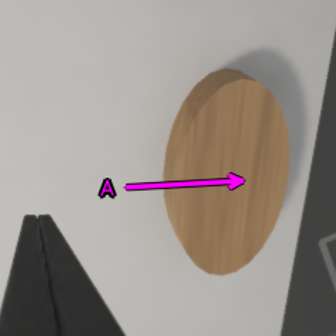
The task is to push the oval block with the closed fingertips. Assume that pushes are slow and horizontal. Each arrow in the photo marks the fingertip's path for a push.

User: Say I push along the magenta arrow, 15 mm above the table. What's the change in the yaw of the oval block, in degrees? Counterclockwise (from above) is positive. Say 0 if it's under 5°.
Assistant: 0
